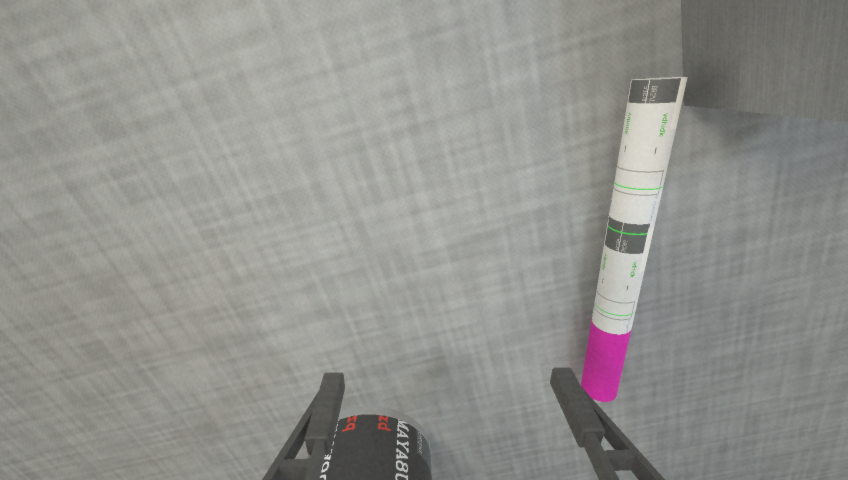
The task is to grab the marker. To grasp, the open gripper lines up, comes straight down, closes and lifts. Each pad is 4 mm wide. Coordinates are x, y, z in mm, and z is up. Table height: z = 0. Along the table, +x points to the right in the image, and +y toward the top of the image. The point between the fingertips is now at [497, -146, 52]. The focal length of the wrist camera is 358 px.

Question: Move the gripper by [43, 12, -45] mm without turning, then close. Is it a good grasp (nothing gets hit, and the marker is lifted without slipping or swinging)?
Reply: No
